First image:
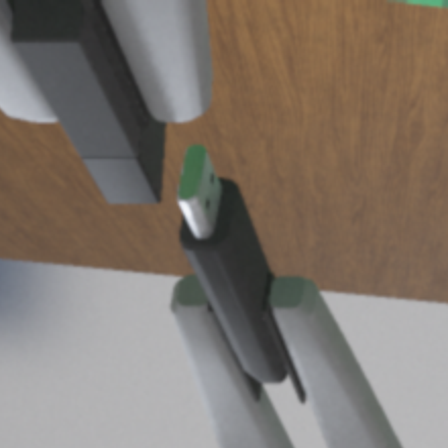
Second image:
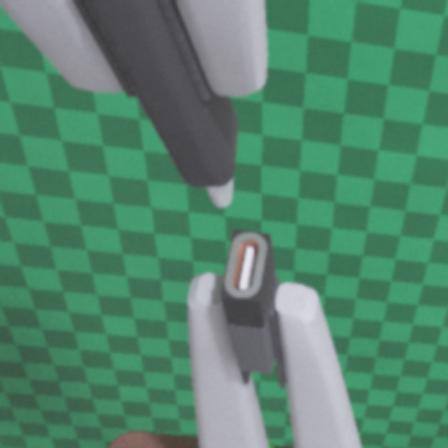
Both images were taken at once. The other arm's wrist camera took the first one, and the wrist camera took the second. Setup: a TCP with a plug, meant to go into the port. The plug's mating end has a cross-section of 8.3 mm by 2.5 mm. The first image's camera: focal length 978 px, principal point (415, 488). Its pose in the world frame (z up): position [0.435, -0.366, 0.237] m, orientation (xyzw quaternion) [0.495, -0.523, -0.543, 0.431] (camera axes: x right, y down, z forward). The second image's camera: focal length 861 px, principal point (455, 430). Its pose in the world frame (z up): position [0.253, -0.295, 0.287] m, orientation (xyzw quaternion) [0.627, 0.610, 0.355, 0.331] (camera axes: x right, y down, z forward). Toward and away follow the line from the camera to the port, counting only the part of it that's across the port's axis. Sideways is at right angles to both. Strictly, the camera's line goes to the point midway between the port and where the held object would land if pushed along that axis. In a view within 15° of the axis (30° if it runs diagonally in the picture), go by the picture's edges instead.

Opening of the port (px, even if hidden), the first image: (137, 152)
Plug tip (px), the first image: (190, 171)
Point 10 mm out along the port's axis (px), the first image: (162, 203)
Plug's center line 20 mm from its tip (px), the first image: (235, 273)
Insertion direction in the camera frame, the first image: [0.00, -0.23, -0.97]
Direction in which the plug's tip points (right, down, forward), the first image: [-0.08, -0.37, -0.92]
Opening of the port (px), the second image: (246, 264)
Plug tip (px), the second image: (224, 178)
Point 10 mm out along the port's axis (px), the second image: (238, 223)
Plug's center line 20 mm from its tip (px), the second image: (180, 84)
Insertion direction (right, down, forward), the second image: [-0.12, 0.36, 0.92]
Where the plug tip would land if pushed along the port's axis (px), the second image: (234, 231)
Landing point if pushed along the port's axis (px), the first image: (164, 107)

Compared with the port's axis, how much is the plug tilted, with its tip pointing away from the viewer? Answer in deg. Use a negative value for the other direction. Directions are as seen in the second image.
7

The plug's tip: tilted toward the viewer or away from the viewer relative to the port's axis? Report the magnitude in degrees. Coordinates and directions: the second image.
Away, 7°

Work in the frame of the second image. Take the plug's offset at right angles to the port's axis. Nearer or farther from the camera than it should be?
farther

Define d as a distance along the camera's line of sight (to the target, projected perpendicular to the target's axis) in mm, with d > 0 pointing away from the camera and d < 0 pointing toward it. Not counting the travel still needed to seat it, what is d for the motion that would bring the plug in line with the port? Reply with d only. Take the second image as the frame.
-5.6

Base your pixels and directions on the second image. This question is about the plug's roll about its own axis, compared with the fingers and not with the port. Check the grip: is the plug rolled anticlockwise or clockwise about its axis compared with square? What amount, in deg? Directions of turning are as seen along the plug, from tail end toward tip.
0°

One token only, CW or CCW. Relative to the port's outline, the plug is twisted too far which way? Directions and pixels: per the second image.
CCW
